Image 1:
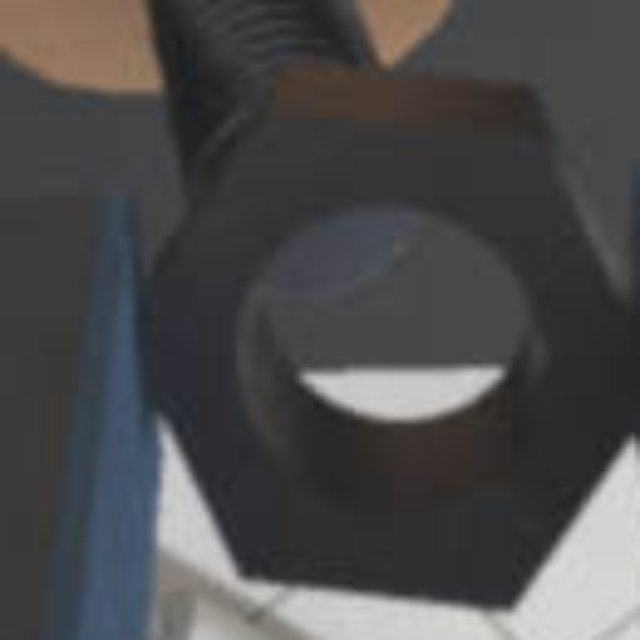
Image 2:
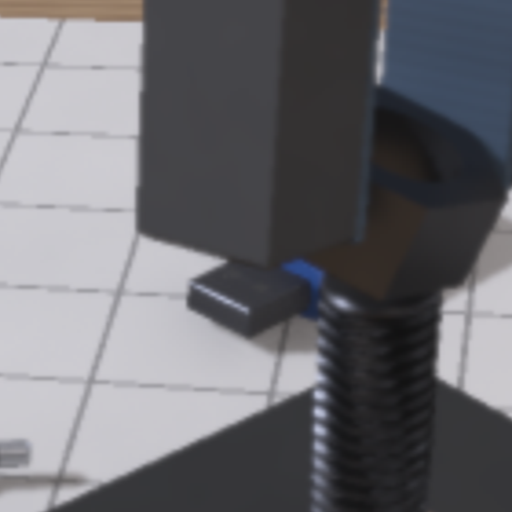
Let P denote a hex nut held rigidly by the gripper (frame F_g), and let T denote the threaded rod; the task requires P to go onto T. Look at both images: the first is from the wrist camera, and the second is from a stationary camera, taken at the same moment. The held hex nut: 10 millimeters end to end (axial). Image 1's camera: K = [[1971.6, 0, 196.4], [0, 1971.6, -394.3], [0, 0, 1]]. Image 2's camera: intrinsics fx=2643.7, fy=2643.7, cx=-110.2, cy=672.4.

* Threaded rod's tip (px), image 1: [309, 197]
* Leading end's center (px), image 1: [395, 281]
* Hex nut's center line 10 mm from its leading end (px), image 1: [389, 359]
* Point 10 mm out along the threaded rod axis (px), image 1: [349, 321]
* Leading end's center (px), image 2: [354, 235]
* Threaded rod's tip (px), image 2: [382, 281]
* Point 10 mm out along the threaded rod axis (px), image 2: [387, 185]
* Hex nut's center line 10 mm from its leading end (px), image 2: [398, 144]
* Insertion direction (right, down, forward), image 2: [0.06, 0.79, 0.61]
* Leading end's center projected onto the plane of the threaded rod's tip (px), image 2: [351, 288]
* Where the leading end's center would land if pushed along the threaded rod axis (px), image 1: [370, 214]
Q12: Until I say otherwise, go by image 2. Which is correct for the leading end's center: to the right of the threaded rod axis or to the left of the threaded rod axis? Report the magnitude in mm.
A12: 3 mm left
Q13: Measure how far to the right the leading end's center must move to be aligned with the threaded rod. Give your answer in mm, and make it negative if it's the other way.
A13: 3
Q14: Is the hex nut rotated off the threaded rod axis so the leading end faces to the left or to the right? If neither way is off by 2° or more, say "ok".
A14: Left
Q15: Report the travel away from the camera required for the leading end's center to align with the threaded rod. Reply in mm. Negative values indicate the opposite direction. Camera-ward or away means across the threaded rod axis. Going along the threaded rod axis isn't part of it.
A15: 2
